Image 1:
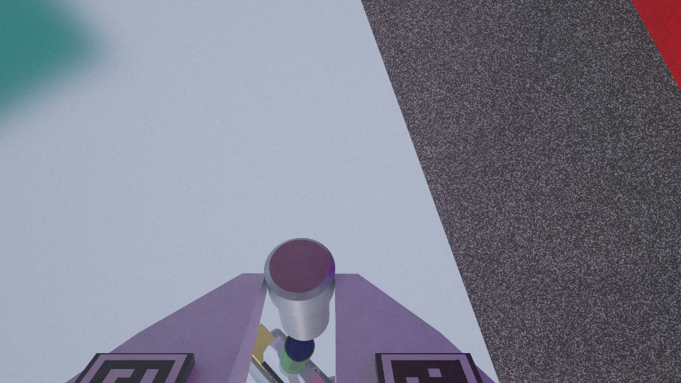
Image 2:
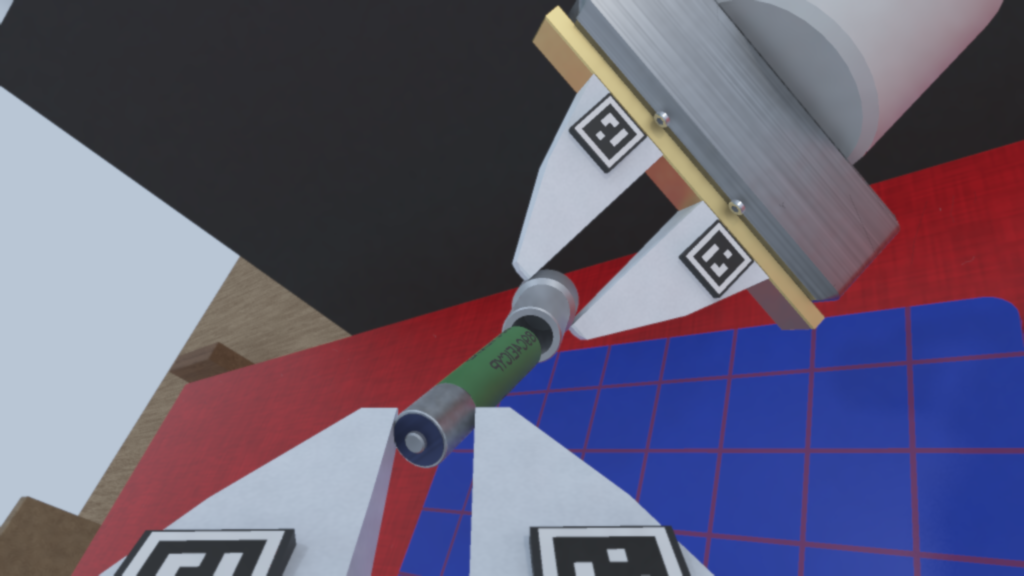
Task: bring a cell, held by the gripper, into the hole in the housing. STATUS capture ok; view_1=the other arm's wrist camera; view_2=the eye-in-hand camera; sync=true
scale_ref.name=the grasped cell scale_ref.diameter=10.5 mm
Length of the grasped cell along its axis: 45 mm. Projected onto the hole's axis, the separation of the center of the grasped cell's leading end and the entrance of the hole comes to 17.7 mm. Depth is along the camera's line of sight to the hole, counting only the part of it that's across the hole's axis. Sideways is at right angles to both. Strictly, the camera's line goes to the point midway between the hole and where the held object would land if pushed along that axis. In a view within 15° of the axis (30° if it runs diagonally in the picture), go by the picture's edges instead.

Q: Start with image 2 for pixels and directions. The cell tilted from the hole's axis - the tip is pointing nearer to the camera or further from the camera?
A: Nearer
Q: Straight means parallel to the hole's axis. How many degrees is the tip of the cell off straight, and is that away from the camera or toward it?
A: 5.1°, toward the camera
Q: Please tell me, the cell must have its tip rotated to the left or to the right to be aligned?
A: To the left.
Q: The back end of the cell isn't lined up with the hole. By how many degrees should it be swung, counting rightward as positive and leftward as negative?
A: +11.4°
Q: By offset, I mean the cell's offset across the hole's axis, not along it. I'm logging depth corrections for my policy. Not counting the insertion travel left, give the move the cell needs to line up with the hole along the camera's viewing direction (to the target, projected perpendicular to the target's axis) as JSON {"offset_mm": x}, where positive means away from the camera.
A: {"offset_mm": 3.4}
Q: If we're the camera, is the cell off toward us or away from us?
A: toward us
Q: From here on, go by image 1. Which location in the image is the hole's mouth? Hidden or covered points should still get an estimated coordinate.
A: (305, 317)
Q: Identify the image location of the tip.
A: (299, 345)
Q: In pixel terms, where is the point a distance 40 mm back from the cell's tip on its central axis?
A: (291, 363)
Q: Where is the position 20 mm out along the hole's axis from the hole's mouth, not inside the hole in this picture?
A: (307, 340)
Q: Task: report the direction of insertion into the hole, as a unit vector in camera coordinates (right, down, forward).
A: [0.02, -0.63, -0.78]
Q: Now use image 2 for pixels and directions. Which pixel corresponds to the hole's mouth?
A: (531, 335)
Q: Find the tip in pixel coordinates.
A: (520, 348)
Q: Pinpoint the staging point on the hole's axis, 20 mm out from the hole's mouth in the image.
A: (517, 367)
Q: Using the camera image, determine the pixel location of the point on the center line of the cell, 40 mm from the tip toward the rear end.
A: (430, 429)
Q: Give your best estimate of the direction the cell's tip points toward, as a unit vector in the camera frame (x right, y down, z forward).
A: [0.39, -0.26, 0.88]
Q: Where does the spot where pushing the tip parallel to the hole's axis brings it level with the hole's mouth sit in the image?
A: (532, 322)
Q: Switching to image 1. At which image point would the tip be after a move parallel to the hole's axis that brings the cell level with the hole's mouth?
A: (296, 325)
